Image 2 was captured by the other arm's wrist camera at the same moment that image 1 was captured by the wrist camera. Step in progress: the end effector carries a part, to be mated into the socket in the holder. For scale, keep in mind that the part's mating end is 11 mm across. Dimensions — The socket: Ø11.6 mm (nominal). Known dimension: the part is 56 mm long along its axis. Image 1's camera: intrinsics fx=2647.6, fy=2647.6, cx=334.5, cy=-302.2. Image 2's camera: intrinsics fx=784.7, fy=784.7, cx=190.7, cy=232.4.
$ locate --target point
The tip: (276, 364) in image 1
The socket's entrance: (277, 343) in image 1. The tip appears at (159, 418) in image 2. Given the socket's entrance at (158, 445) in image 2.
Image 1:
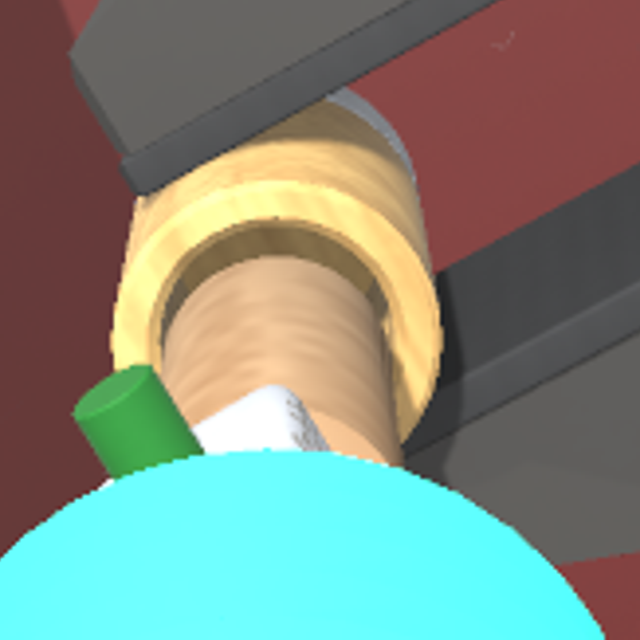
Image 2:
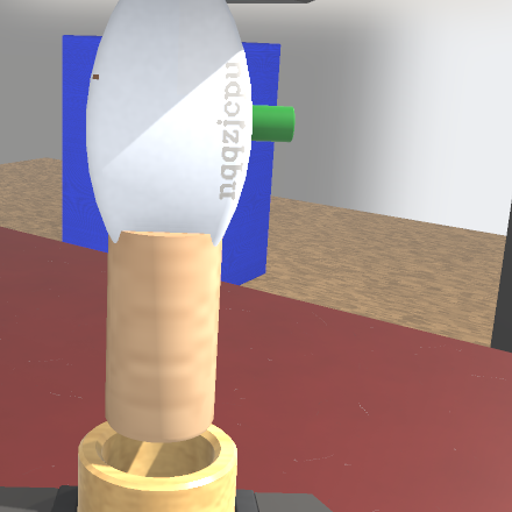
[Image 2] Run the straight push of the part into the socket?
Yes. It's lined up and straight, so push it straight in.
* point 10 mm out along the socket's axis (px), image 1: (276, 418)
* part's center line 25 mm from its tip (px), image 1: (274, 588)
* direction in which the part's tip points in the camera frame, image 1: [-0.02, -0.10, 1.00]
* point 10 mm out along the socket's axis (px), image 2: (161, 353)
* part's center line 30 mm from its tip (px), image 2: (169, 121)
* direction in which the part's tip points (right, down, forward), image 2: [-0.04, 0.98, 0.21]
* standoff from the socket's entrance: 3.0 mm
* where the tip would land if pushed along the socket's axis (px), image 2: (158, 445)
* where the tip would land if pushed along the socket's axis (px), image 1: (277, 343)
